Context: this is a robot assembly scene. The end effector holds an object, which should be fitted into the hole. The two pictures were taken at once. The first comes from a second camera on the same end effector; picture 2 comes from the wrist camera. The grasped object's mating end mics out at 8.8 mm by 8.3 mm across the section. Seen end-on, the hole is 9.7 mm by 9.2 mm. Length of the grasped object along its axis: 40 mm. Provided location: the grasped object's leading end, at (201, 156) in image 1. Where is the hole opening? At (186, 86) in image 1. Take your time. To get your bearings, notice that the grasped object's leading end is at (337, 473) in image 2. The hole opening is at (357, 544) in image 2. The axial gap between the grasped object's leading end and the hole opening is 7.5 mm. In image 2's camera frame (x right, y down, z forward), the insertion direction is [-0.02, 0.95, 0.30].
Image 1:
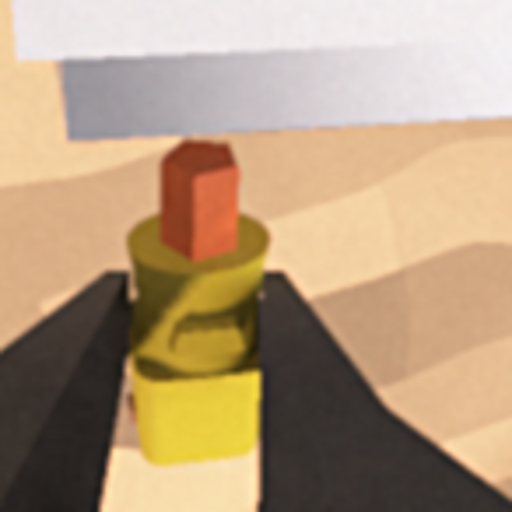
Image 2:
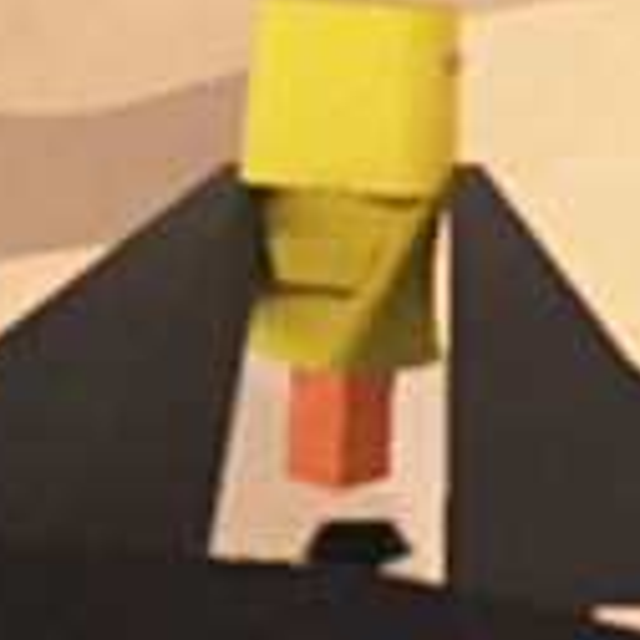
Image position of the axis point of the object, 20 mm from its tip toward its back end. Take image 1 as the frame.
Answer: (197, 302)

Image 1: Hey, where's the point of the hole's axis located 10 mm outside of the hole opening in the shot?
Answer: (187, 173)

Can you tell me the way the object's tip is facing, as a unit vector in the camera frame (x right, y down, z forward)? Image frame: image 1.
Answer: [0.06, -0.82, -0.57]

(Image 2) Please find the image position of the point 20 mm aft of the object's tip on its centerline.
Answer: (349, 241)

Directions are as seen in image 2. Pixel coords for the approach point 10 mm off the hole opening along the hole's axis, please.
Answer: (357, 440)

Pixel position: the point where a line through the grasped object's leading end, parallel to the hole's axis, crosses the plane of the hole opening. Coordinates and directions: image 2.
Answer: (337, 551)

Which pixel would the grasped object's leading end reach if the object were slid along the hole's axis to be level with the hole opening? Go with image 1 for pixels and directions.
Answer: (200, 89)

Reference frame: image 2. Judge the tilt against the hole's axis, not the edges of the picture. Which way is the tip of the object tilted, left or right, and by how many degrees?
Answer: Left, 3 degrees

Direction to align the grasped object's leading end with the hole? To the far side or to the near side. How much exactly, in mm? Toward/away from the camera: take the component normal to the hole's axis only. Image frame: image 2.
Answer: 1 mm to the far side

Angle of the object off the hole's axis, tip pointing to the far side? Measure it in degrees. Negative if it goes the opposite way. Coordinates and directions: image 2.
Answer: -9

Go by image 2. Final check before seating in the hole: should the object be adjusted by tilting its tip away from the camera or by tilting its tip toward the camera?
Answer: It should be adjusted by tilting its tip 9° away from the camera.

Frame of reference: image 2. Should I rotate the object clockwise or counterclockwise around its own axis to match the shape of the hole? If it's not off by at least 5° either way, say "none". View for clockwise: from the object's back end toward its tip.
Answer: none
